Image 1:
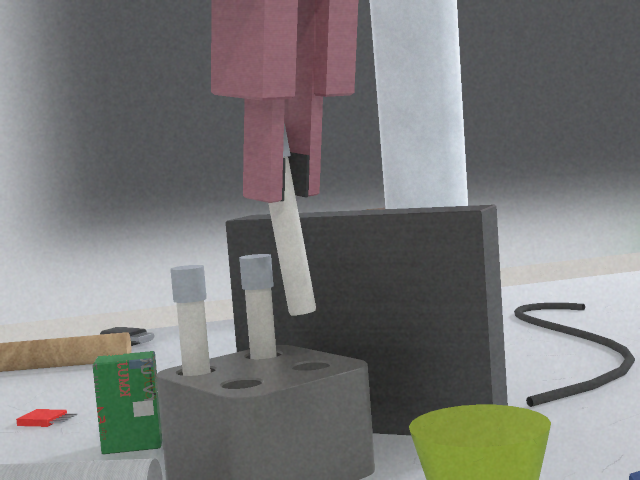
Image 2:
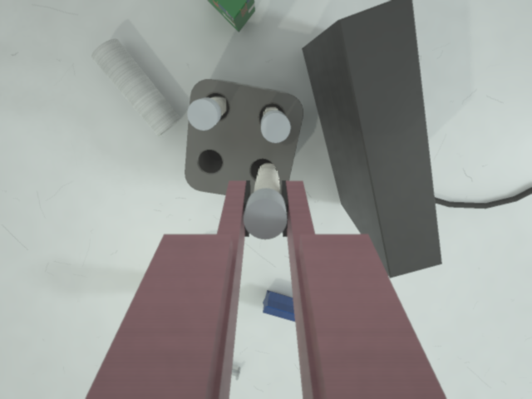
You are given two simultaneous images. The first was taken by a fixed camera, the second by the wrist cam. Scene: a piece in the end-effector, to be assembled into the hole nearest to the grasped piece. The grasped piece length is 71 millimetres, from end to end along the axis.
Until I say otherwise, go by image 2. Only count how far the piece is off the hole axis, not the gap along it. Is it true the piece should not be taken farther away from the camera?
No
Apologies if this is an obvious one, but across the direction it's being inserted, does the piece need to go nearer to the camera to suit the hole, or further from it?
further
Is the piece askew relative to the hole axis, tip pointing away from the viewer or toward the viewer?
Away
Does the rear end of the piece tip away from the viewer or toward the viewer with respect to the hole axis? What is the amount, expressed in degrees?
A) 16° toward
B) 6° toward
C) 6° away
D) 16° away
B
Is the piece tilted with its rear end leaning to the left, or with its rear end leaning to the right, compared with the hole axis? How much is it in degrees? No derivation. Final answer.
2° left
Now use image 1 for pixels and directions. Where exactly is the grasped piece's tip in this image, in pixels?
(302, 312)
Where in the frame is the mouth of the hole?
(310, 365)
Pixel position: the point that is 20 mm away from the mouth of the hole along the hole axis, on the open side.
(306, 312)
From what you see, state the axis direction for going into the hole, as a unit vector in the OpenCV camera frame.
[0.08, 0.99, 0.10]
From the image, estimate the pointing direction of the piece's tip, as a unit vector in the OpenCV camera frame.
[0.18, 0.98, 0.06]
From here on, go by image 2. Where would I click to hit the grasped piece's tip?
(268, 172)
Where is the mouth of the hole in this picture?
(262, 170)
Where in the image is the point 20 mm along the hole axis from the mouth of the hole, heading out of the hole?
(262, 181)
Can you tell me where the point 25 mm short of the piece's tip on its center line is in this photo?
(267, 183)
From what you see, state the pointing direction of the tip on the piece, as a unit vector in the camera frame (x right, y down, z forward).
[0.02, -0.28, 0.96]
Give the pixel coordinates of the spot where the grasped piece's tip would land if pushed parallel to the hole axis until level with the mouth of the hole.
(267, 163)
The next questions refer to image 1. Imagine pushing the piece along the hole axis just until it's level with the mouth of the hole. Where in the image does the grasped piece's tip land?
(306, 362)
